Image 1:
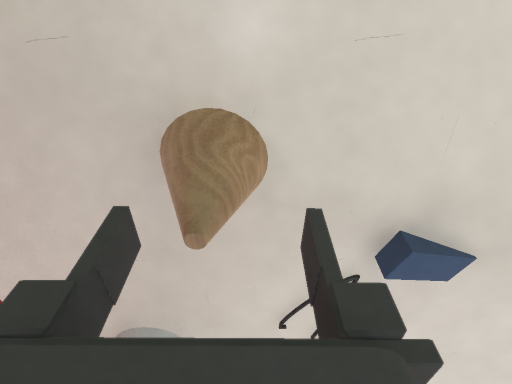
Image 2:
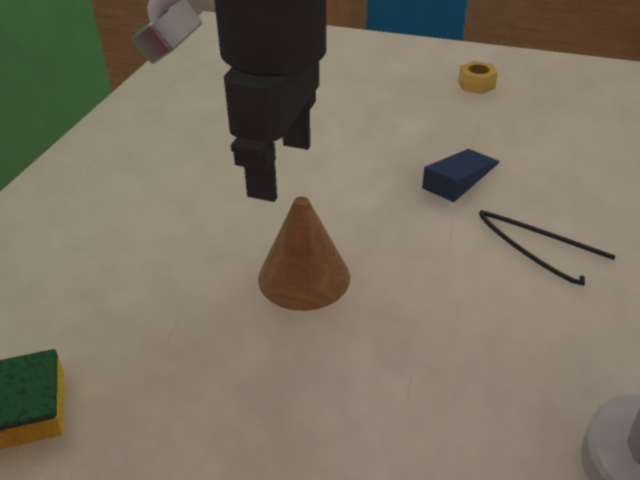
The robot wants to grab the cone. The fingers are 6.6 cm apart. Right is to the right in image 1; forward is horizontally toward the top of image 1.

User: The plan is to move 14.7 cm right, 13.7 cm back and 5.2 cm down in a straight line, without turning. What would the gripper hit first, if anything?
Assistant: Nothing
